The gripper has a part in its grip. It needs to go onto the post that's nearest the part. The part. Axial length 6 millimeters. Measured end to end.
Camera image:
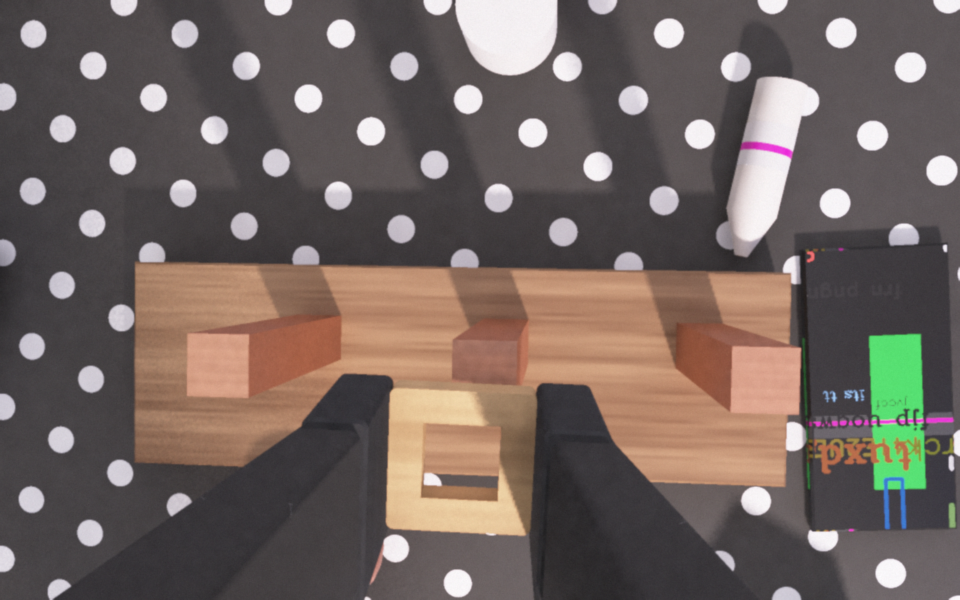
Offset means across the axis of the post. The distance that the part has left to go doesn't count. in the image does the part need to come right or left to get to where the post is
right
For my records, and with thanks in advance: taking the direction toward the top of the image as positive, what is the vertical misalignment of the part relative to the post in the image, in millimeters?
-12 mm
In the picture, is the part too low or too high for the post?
It's too low in the picture.
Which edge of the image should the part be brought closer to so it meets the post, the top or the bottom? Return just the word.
top
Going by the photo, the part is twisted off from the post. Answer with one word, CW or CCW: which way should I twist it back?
CCW
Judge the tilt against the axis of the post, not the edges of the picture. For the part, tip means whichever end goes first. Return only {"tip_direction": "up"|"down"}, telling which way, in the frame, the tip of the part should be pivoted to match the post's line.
{"tip_direction": "down"}
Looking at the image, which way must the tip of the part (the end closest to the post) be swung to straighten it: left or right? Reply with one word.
right
